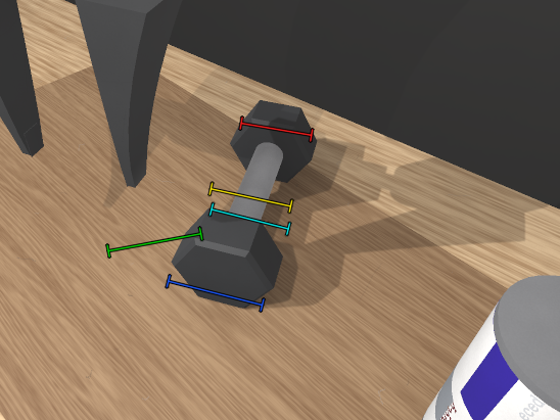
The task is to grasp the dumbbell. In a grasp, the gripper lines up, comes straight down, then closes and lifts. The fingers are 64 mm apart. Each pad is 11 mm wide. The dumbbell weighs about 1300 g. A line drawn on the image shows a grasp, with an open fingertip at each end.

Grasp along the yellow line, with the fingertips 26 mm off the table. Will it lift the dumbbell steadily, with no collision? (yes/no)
yes
